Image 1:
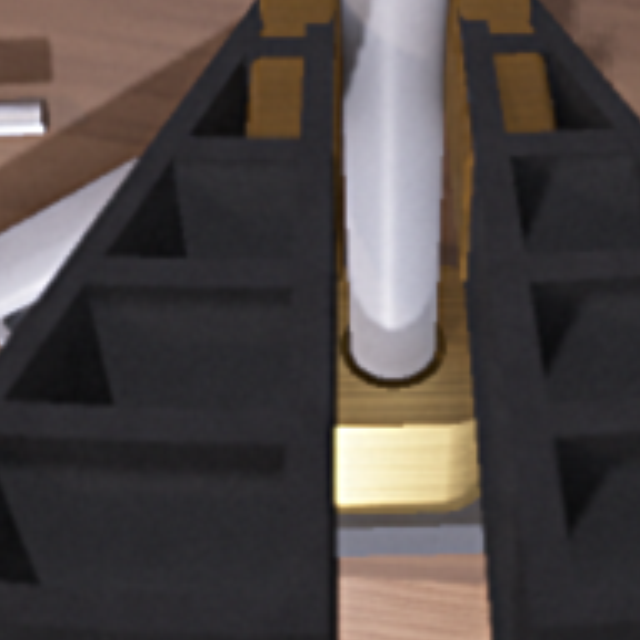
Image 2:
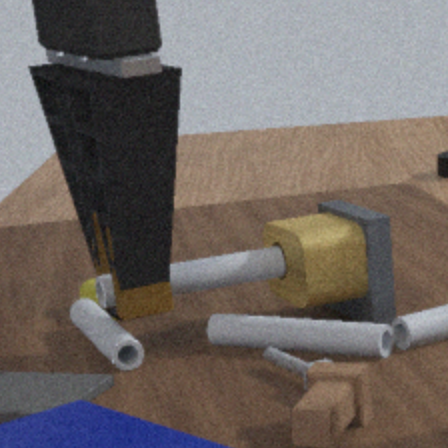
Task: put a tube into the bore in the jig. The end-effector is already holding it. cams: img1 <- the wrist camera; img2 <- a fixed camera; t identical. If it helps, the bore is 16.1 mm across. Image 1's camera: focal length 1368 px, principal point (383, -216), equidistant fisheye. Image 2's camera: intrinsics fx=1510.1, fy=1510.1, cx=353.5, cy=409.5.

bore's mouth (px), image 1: (393, 346)
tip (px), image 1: (393, 344)
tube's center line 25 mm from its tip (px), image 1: (393, 240)
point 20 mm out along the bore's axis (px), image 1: (393, 264)
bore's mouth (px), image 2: (279, 261)
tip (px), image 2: (278, 261)
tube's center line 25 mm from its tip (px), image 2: (221, 271)
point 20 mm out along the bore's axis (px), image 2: (233, 268)
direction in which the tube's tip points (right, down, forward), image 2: [0.90, -0.20, 0.39]
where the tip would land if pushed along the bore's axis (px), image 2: (279, 261)
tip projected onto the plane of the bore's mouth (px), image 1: (393, 345)
